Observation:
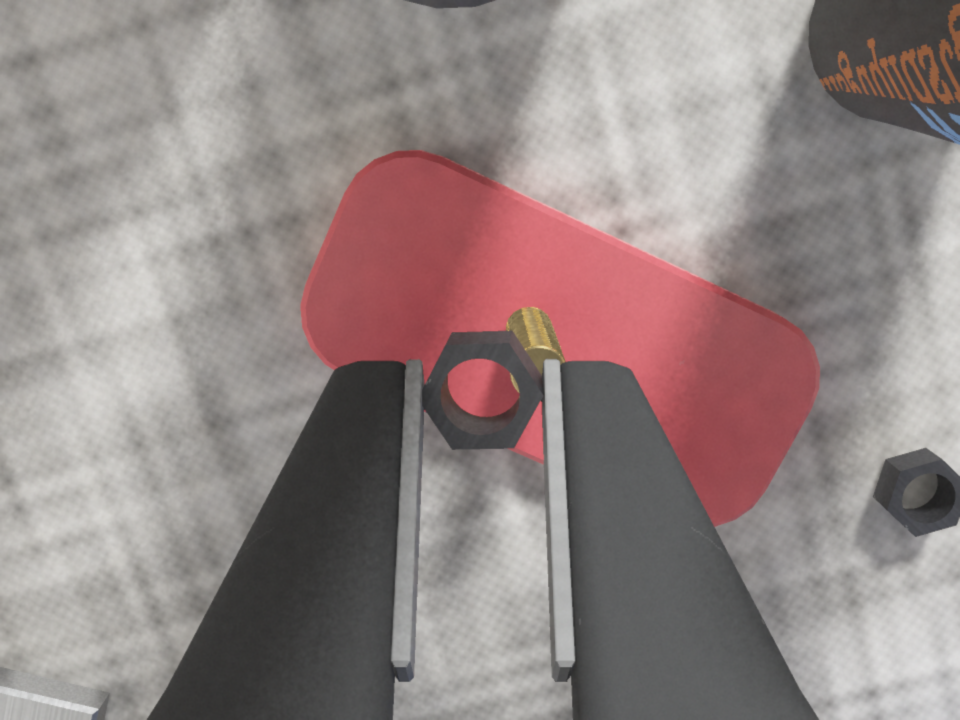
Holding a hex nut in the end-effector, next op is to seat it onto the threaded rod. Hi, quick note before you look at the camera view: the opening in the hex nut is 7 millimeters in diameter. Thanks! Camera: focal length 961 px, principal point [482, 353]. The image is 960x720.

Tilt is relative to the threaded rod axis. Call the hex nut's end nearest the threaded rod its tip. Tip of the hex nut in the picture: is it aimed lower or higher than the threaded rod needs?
higher
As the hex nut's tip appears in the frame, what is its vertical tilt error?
Tip tilted up
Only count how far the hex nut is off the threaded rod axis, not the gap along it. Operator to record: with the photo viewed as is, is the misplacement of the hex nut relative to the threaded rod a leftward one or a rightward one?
Leftward
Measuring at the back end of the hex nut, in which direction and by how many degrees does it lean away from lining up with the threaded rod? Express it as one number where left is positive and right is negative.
+5°
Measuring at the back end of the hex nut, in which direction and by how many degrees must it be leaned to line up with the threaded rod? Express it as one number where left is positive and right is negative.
-5°
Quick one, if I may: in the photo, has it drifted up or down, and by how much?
Up, 2 mm
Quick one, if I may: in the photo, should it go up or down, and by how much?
Down, 2 mm
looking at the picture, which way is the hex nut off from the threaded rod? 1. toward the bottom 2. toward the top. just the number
2
